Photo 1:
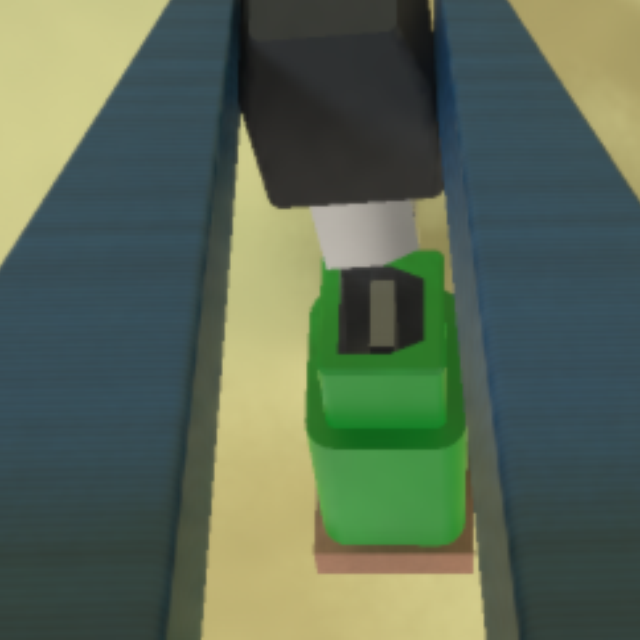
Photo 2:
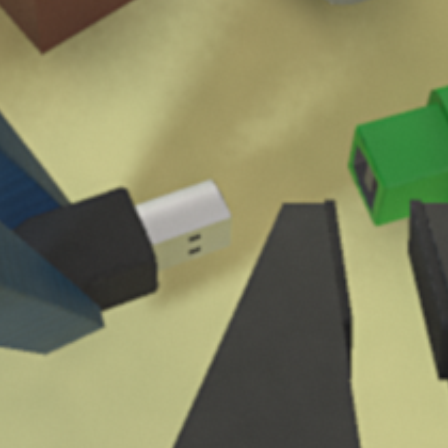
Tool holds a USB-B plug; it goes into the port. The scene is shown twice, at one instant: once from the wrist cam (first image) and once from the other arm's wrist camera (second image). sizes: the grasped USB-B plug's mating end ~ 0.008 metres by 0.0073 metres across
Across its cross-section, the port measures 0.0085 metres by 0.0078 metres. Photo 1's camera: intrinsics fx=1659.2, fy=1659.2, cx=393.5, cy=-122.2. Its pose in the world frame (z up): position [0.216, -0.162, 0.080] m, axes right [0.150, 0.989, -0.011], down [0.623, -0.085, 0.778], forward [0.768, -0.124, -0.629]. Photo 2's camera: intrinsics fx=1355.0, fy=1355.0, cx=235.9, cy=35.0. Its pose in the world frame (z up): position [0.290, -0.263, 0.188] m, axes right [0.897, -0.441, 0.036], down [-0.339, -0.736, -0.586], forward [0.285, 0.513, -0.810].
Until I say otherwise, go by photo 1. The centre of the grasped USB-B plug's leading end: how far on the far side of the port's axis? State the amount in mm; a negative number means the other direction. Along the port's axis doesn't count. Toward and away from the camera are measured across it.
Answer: -2.5
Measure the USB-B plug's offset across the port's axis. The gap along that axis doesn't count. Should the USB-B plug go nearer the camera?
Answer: No
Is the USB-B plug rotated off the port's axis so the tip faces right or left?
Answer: right
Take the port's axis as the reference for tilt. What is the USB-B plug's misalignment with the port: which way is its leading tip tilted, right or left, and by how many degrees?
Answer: Right, 4 degrees
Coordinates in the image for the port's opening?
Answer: (381, 309)
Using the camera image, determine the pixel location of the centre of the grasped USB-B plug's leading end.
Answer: (372, 221)
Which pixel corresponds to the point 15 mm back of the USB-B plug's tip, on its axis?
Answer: (352, 124)
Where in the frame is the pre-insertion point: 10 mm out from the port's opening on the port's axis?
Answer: (378, 259)
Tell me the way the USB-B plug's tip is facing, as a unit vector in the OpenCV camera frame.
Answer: [0.09, 0.63, 0.77]
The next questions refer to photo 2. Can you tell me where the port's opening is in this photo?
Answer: (364, 177)
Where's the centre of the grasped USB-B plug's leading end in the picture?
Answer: (222, 209)
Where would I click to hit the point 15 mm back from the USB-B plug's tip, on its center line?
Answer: (122, 245)
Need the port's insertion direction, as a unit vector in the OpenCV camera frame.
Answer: [0.94, -0.25, 0.22]
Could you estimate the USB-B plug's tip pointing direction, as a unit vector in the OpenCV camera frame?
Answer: [0.92, -0.29, 0.25]
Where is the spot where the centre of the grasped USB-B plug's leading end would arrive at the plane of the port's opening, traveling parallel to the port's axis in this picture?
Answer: (366, 168)
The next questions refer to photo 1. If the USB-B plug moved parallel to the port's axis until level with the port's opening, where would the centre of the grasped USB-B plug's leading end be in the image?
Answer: (381, 336)
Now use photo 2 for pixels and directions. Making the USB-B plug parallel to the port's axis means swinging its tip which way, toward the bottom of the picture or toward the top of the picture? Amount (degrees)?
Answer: 3° down
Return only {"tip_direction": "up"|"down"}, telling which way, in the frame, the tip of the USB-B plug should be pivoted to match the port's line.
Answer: {"tip_direction": "down"}
